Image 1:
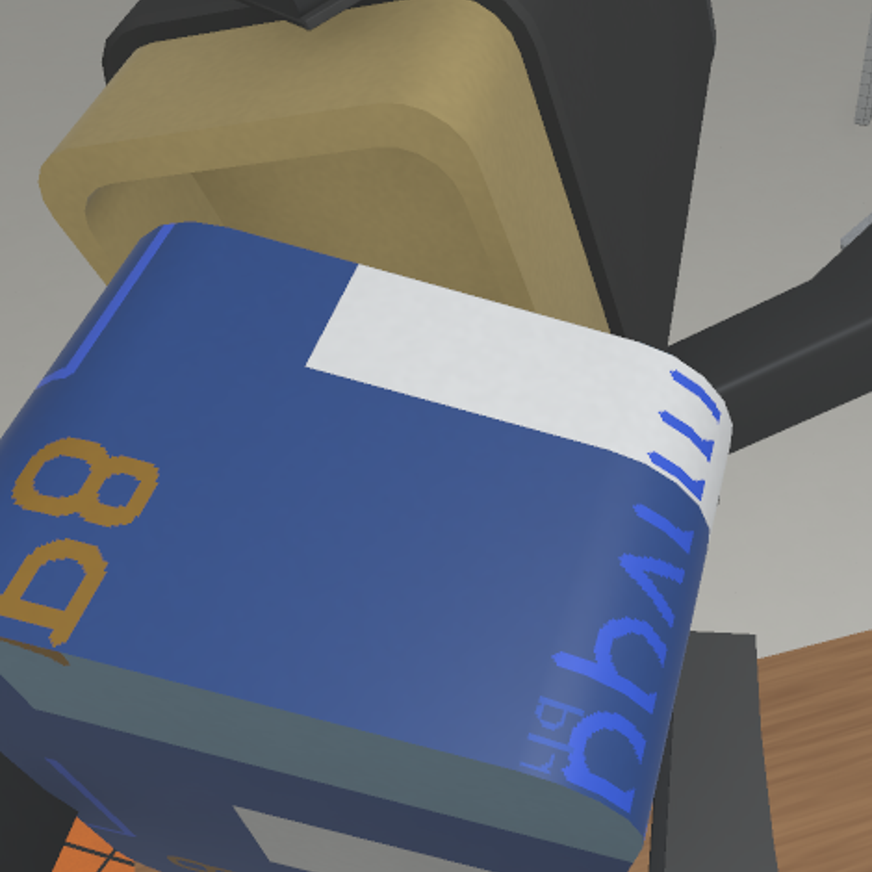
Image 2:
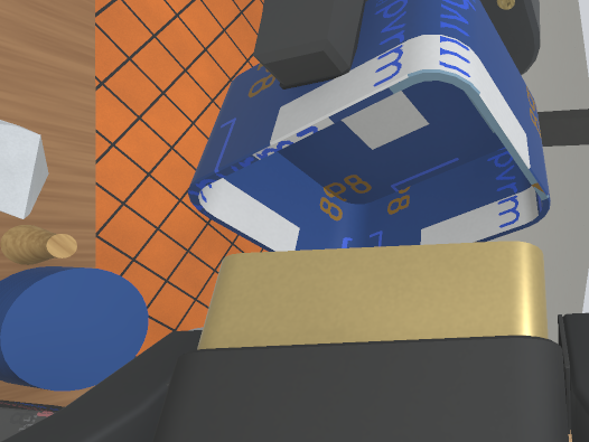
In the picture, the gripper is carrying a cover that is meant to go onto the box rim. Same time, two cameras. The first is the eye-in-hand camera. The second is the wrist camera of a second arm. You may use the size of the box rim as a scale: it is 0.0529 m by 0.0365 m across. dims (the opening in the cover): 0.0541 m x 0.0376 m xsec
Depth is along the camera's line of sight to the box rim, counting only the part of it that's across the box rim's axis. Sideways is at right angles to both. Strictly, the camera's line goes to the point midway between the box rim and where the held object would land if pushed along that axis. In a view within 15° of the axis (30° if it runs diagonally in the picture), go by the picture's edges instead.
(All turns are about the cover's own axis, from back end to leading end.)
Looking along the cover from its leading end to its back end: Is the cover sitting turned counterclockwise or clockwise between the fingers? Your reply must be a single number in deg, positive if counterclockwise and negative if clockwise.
10
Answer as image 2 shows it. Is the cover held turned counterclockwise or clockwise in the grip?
counterclockwise
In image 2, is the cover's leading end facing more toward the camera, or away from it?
toward
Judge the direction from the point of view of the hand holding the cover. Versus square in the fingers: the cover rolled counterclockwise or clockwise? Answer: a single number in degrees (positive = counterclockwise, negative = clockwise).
-10
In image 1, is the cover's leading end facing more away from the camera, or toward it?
away
